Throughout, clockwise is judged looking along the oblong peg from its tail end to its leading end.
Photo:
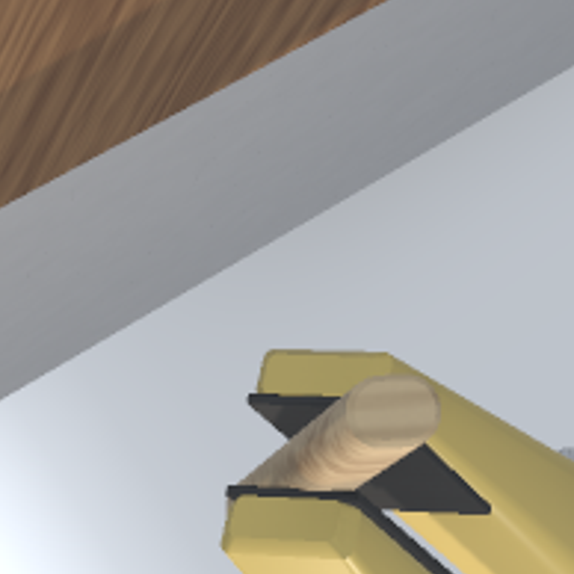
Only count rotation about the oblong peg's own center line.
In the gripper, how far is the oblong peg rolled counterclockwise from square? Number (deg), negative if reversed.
-17

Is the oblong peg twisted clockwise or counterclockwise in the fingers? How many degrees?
17° clockwise
